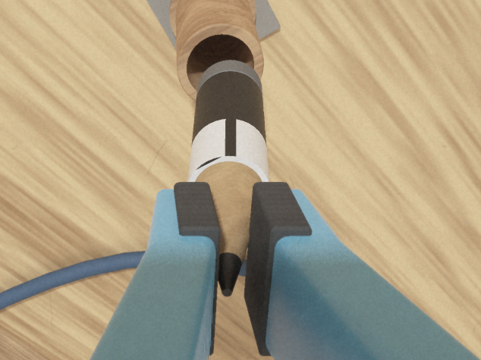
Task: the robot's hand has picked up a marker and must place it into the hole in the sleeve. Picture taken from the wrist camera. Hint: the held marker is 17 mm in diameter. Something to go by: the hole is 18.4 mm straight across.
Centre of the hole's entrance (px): (220, 67)
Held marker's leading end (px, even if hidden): (229, 89)
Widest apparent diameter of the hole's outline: 69 px
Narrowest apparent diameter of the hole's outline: 63 px
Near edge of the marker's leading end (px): (225, 62)
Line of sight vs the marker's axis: 23°
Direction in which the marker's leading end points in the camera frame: [0.11, -0.60, 0.79]
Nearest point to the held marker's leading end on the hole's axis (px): (222, 80)
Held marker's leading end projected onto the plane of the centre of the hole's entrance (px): (227, 76)
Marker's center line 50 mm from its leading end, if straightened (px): (245, 189)
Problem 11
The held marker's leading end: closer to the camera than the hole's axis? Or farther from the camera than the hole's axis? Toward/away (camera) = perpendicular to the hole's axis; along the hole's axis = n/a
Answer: Farther
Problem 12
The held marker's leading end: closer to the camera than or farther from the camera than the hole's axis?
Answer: Farther
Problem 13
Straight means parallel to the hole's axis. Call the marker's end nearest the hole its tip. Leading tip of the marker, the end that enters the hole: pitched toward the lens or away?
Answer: Away
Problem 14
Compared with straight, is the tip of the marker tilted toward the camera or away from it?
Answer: The tip is tilted 2° away from the camera.
